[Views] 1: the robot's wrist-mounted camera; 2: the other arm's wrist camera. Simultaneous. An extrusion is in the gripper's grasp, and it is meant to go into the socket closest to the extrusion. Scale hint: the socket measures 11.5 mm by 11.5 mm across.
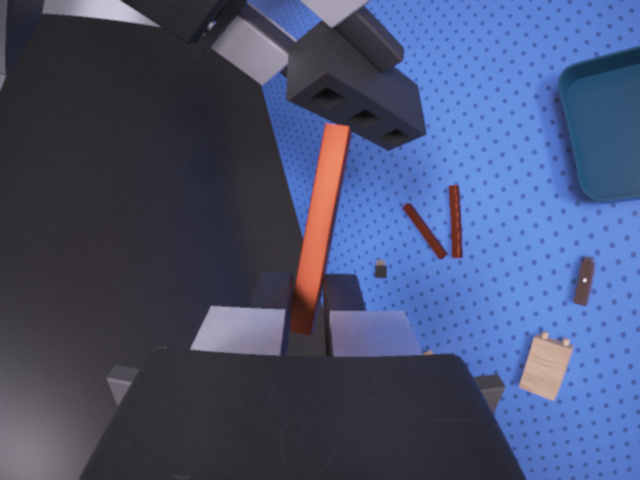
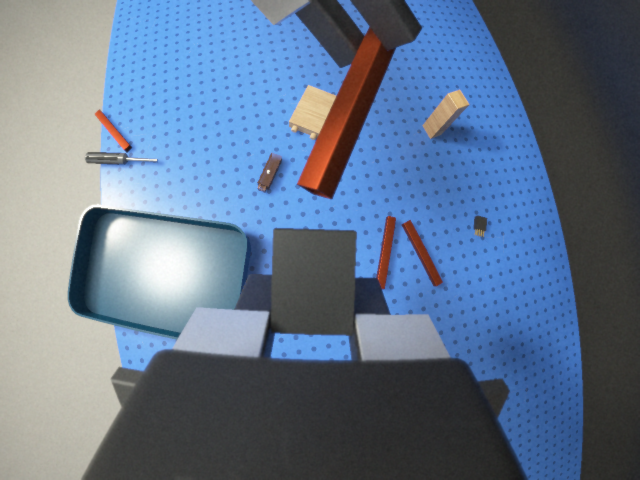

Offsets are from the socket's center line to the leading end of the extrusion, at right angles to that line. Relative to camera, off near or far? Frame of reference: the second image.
Far
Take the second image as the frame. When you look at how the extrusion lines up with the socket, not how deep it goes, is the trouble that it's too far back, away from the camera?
Yes
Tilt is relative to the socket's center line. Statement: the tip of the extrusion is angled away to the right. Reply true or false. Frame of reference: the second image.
false
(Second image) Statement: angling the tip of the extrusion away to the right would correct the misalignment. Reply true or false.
true
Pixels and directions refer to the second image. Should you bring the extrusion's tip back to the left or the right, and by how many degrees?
The right, 21°
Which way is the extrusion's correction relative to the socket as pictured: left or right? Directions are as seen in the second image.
Right
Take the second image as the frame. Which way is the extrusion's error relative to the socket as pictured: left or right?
Left
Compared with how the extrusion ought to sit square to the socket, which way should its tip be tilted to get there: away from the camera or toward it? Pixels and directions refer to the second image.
Away from the camera
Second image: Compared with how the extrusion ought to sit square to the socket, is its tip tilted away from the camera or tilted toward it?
Toward it
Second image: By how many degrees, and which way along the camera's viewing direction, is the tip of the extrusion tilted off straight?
4° toward the camera
